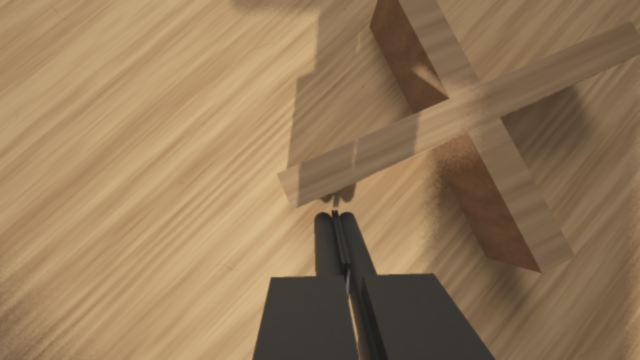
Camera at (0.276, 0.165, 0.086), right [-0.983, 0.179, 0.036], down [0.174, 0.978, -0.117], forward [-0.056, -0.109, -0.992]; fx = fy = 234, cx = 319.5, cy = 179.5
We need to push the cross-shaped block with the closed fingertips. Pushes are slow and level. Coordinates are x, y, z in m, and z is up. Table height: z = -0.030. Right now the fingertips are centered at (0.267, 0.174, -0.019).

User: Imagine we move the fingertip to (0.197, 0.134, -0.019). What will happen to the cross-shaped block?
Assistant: It slides along with almost no turn.

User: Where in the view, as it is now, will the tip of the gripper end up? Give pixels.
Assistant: (462, 113)

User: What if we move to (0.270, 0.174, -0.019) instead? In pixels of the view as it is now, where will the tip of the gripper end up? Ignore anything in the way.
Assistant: (328, 226)

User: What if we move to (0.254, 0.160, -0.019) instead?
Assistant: (356, 188)
